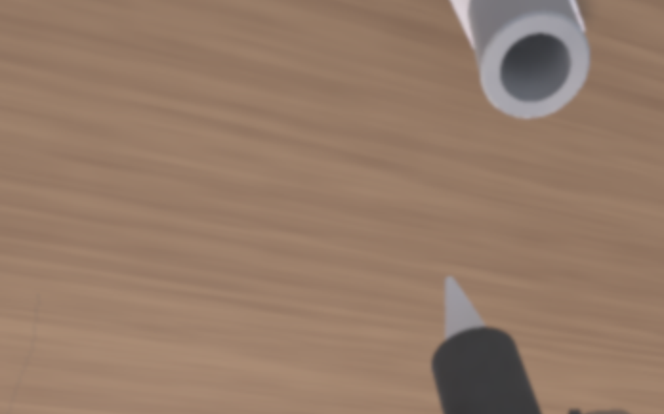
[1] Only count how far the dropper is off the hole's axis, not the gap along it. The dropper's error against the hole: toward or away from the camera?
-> Away
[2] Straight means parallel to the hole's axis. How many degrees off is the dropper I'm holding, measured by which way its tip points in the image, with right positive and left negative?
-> -7°
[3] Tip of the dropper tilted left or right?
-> Left
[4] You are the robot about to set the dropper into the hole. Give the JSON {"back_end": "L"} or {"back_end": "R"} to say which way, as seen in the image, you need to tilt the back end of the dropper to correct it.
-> {"back_end": "L"}
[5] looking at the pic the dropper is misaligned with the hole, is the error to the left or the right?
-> to the left
